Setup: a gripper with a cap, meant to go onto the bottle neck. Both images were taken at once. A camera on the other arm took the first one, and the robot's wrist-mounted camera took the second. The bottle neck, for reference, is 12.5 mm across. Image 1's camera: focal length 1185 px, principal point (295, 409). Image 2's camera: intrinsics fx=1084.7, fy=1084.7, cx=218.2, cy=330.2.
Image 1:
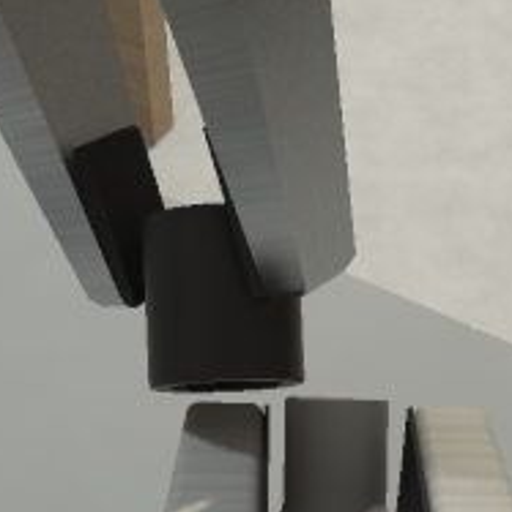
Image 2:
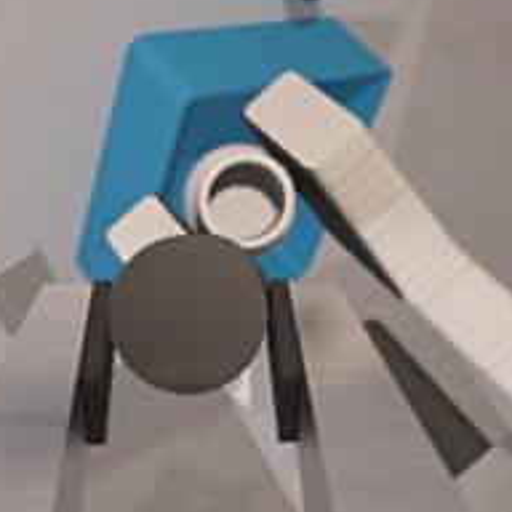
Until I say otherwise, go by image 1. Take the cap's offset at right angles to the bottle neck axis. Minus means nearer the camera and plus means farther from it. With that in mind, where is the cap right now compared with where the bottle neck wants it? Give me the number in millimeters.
-6 mm
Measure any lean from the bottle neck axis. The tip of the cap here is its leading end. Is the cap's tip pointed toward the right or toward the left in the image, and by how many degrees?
Toward the right, 4°
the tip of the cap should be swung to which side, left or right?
left
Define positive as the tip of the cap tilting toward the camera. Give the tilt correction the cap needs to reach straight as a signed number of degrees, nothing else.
-4
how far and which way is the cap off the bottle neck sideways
13 mm left
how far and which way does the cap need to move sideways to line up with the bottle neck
13 mm right
